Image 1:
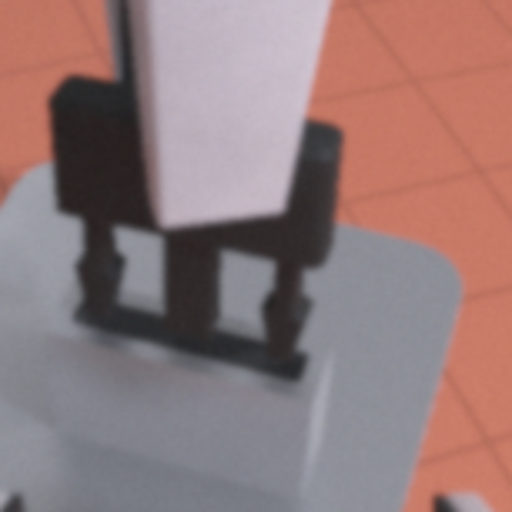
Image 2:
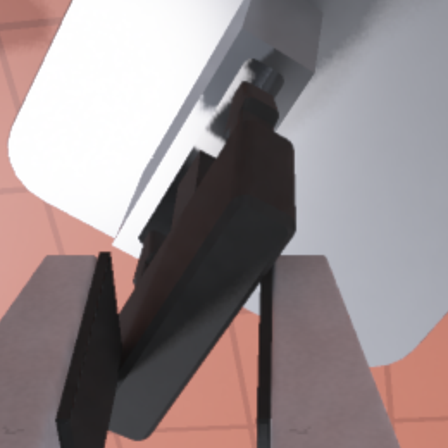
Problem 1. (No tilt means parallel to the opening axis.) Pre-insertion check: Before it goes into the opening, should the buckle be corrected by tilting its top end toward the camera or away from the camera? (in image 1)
Its top end should be tilted 4.8° toward the camera.
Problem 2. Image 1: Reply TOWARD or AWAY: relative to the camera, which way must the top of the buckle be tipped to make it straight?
TOWARD
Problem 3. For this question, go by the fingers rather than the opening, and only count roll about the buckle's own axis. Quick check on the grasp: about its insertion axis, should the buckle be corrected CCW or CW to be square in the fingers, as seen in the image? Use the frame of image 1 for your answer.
CCW
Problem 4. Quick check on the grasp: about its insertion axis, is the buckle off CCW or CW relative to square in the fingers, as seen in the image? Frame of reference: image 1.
CW
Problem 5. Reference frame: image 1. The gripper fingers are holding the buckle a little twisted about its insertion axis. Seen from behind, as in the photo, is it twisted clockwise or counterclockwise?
Clockwise
